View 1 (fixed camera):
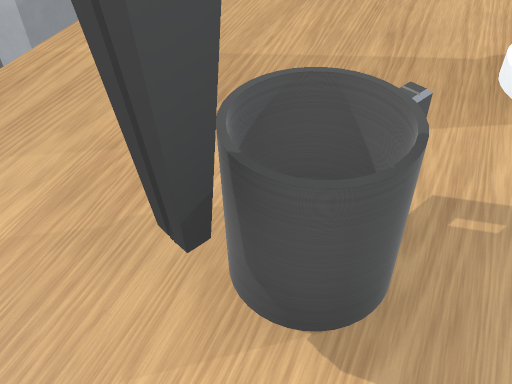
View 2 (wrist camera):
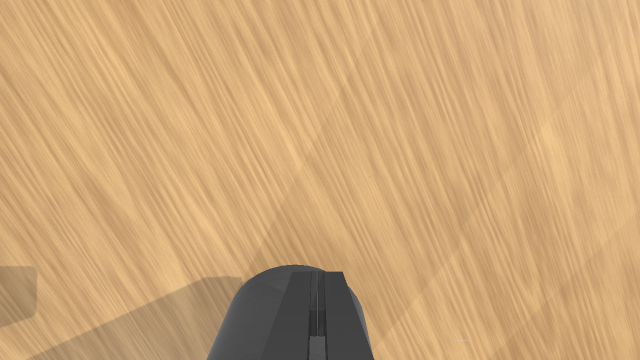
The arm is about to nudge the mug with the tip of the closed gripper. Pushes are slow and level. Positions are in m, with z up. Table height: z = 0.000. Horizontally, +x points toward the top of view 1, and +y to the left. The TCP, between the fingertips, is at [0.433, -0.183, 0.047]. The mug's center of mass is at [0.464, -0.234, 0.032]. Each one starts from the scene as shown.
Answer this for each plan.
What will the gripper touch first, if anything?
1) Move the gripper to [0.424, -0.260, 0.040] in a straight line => The mug
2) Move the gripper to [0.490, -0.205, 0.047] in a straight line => The mug
